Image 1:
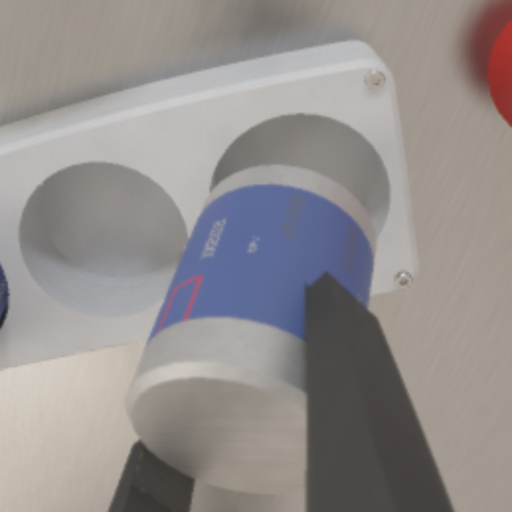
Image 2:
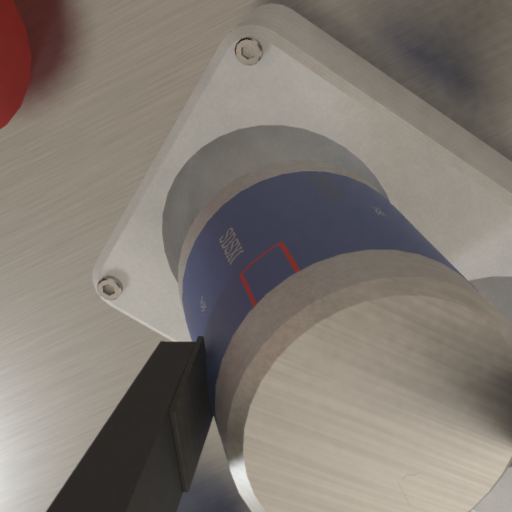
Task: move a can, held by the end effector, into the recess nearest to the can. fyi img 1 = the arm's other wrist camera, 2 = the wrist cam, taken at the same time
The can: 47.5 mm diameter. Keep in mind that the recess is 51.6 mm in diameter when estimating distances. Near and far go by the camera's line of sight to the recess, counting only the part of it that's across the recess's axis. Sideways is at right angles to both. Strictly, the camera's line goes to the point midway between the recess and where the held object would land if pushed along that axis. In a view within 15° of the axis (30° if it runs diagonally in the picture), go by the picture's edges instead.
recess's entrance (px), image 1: [300, 200]
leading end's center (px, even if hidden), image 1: [288, 233]
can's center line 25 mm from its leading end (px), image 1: [269, 300]
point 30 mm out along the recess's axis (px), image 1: [307, 249]
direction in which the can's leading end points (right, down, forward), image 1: [0.18, -0.77, 0.61]
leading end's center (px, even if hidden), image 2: [295, 271]
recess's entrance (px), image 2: [280, 242]
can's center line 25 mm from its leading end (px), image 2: [324, 320]
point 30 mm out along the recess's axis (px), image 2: [258, 300]
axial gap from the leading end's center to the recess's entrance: 14.5 mm
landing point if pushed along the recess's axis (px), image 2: [303, 244]
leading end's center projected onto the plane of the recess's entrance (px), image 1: [286, 211]

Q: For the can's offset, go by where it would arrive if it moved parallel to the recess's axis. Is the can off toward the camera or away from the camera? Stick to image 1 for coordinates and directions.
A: away from the camera

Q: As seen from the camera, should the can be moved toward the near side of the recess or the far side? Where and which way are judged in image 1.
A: near

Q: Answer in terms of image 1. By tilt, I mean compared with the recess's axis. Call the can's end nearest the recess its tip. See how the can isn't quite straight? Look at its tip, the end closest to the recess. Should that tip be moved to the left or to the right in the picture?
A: Left

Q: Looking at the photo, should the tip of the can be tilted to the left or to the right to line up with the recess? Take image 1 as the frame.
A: To the left.

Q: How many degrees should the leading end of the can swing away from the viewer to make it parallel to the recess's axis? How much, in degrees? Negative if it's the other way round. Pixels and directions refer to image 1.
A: 13.7

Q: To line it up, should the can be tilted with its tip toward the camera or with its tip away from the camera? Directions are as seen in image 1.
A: Tilt it 13.7° with its tip away from the camera.
